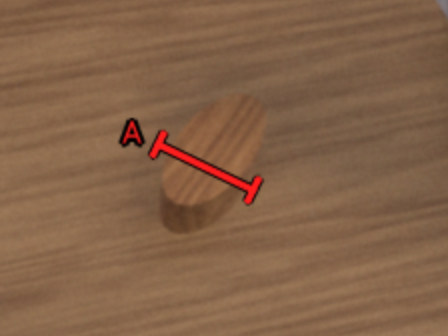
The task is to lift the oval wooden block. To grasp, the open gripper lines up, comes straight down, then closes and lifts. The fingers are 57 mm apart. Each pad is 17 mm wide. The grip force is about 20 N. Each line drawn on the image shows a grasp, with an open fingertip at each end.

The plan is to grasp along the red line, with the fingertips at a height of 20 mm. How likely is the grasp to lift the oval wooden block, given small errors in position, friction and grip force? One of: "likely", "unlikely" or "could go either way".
likely
